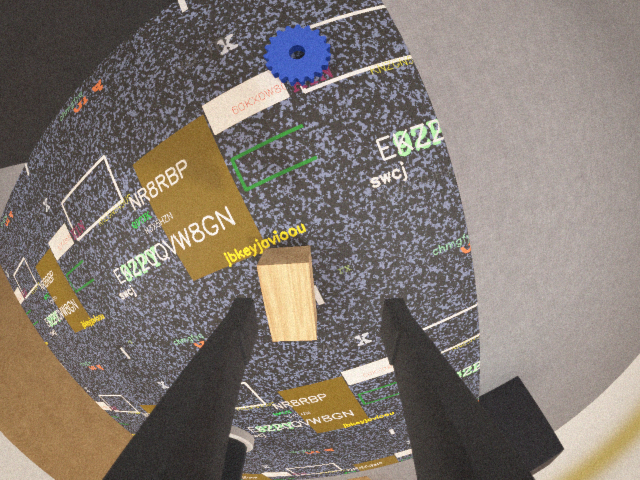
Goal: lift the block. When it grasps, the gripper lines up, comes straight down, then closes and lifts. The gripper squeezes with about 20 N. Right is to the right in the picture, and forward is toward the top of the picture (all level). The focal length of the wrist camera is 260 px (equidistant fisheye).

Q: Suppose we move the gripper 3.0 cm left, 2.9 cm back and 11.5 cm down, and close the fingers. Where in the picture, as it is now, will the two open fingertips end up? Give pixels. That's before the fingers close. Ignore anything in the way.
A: (255, 263) and (316, 263)

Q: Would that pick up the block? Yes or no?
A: Yes

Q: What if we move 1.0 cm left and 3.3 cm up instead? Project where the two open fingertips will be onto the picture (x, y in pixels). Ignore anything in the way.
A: (210, 368) and (370, 374)

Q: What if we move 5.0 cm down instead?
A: (273, 266) and (364, 266)
